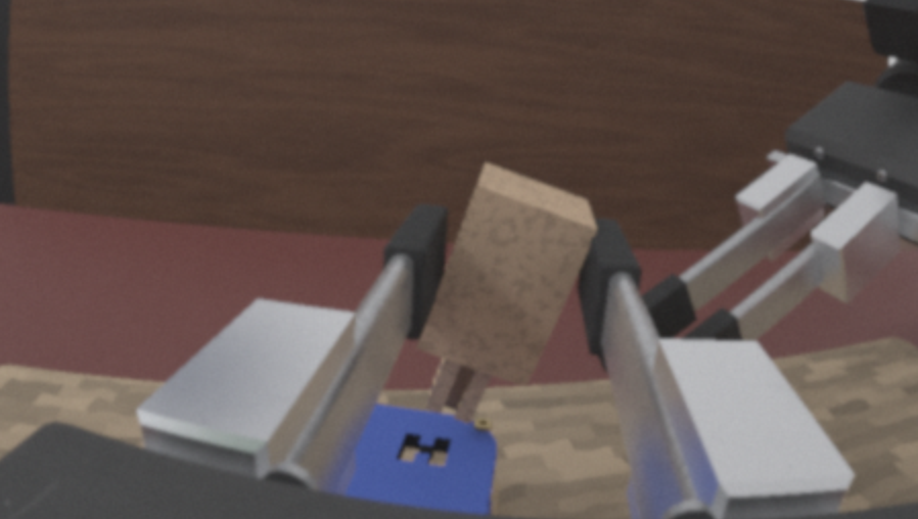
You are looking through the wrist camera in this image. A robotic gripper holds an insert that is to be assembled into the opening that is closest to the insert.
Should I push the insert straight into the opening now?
Not yet. Swing the insert's tail end 16° to the left and 3° away from the viewer, pivoting on its lower end. Roll it 2° clockwise, as seen from its tail end. Move the insert 7 mm to the left and 9 mm toward the viewer. Then guide it straight in.
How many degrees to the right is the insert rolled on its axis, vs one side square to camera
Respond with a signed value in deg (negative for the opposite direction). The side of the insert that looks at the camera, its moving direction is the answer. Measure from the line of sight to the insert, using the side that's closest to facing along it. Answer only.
+6
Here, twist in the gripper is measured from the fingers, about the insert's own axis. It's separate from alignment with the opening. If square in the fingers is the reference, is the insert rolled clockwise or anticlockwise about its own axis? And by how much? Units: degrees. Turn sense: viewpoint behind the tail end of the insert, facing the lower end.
0°
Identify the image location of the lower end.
[450, 404]
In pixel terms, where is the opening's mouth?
[424, 449]
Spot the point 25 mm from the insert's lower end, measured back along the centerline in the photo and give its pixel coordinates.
[479, 335]
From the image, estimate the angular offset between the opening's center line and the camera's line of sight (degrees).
54
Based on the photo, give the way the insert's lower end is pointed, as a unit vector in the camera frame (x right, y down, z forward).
[-0.34, 0.92, 0.20]
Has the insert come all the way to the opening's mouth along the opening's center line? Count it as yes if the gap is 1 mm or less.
No
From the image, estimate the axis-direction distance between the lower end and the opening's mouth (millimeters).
11
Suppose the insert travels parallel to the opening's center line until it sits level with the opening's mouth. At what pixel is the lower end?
[448, 433]
